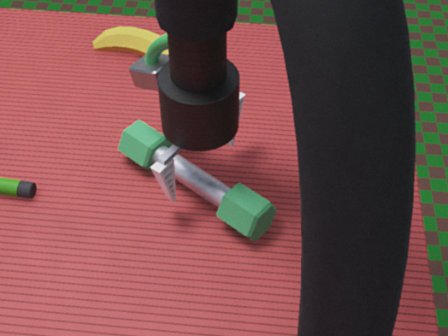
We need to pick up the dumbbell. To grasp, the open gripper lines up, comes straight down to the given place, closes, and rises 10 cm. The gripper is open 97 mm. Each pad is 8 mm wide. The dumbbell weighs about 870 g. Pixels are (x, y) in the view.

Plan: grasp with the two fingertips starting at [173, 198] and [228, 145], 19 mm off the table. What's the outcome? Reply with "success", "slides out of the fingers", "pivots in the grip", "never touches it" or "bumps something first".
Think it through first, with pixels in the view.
Way in: clear.
The fingers overlap it by 13 mm from their tips.
Width at the pads: 23 mm
Once gripped, the pads press on it head-on.
Weight: about 870 g
Center of mass: [193, 177], 0 mm horizontally from the middle of where it's gripped
The pads can hold that.
Answer: success
